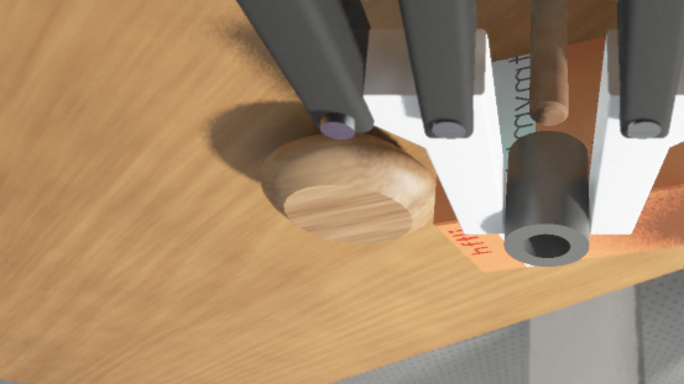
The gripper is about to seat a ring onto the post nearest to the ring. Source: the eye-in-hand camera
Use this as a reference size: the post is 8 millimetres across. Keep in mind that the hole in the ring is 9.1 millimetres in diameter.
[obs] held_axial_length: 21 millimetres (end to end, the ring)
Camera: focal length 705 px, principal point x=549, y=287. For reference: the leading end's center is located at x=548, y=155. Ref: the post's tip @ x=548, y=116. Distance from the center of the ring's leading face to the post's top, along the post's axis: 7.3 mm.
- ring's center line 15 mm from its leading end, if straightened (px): x=548, y=221
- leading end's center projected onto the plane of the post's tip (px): x=548, y=125
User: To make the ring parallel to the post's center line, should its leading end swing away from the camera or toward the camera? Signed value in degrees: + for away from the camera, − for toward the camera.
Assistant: -4
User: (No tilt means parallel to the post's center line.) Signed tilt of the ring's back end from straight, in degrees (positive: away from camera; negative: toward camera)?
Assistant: -4°
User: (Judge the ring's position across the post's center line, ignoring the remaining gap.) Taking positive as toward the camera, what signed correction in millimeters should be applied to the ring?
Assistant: +3.2 mm
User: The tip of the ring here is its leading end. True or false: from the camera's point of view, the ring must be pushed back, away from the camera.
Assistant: False
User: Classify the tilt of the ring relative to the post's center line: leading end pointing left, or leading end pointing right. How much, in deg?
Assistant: 1° right
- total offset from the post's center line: 3.2 mm
